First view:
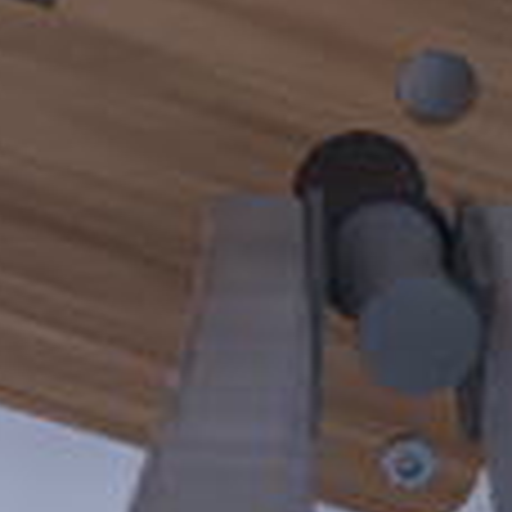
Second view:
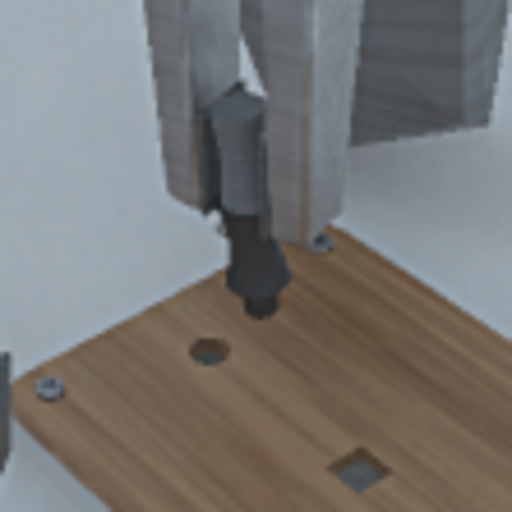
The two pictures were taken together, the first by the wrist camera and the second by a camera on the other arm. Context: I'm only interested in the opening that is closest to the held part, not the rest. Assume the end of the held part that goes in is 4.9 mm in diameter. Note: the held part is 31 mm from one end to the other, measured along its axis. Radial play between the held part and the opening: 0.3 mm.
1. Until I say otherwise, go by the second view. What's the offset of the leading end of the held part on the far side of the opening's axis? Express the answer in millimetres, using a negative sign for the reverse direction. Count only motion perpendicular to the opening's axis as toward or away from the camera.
0

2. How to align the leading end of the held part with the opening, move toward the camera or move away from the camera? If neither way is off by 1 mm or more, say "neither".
neither

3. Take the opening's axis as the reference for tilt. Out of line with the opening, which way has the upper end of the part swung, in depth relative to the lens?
Away from the lens

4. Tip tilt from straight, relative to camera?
2° toward the camera.

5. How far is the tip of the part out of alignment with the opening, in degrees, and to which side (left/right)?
5 degrees, right

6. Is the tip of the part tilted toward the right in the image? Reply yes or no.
yes
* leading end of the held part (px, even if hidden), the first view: (349, 173)
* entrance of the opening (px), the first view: (437, 88)
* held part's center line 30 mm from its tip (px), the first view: (414, 329)
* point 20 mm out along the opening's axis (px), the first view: (456, 176)
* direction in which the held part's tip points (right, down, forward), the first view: [-0.09, -0.30, 0.95]
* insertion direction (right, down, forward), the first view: [0.01, -0.32, 0.95]
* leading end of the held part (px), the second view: (262, 308)
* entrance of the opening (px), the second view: (209, 350)
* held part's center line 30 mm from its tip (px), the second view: (238, 115)
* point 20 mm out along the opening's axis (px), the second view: (204, 235)
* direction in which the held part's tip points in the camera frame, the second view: [0.11, 0.76, 0.64]
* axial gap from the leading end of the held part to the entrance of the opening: 8 mm
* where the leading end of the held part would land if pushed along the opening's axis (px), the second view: (262, 350)
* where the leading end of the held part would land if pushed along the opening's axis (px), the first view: (346, 140)
